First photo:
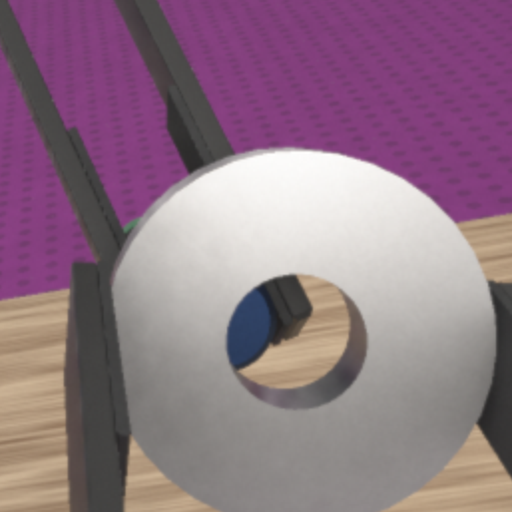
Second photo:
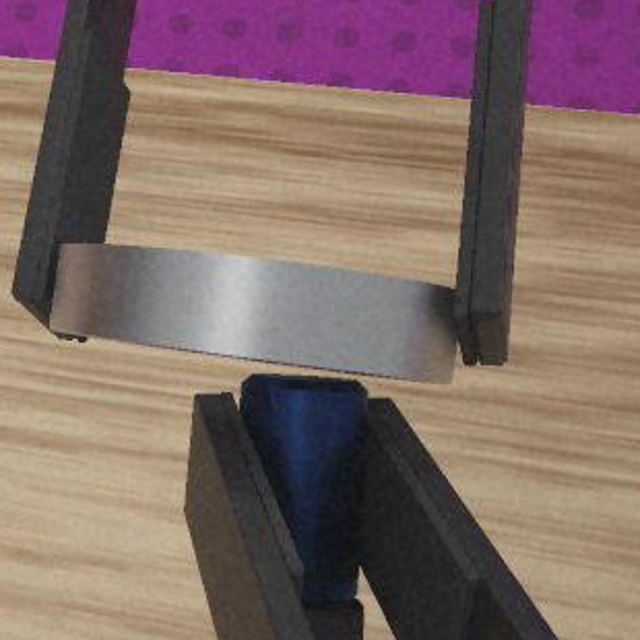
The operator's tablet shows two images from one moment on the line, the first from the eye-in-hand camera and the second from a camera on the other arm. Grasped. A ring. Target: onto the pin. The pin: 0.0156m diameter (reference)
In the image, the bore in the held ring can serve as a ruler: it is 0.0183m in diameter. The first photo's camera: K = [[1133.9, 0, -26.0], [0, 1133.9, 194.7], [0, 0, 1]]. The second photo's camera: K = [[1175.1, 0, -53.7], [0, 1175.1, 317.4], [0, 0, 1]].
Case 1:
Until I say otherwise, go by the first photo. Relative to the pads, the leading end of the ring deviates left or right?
right

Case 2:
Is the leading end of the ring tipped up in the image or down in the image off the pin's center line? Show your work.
Leading end at (283, 325)
10 mm back along its center line: (294, 340)
If it were straight, that would be at (300, 338)
The difference has a component of 2.3 px down in the image
At about 7.42 px/mm, that's 2.3 / 7.42 = 0.3 mm
Its tail end leans asin(0.3 / 10) = 2° that way, so its leading end points up in the image
Answer: up

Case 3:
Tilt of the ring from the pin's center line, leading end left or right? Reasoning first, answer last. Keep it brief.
Leading end at (283, 325)
10 mm back along its center line: (294, 340)
If it were straight, that would be at (300, 338)
The difference has a component of 6.0 px left
At about 7.55 px/mm, that's 6.0 / 7.55 = 0.8 mm
Its tail end leans asin(0.8 / 10) = 5° that way, so its leading end points right
Answer: right

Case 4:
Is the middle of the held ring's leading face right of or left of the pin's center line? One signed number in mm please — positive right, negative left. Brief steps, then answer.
Leading end at (283, 325), pin at (224, 321)
Gap along the axis ≈ 2.3 mm
Pushed straight on, it lands at (279, 322)
Its miss has a component of 55.6 px right
Scale that way ≈ 6.97 px/mm
Offset = 55.6 / 6.97 = 8.0 mm
Answer: 8.0
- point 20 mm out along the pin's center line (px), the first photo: (252, 347)
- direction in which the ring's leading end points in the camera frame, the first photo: [0.12, -0.08, 0.99]
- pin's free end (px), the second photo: (304, 377)
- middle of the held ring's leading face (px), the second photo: (242, 355)
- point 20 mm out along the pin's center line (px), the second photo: (312, 220)
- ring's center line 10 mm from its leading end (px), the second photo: (252, 279)
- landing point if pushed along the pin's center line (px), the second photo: (241, 373)

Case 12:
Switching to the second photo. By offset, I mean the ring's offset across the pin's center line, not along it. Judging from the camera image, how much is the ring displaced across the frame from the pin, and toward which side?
7.8 mm toward the left

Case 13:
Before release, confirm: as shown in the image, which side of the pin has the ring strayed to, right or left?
Left
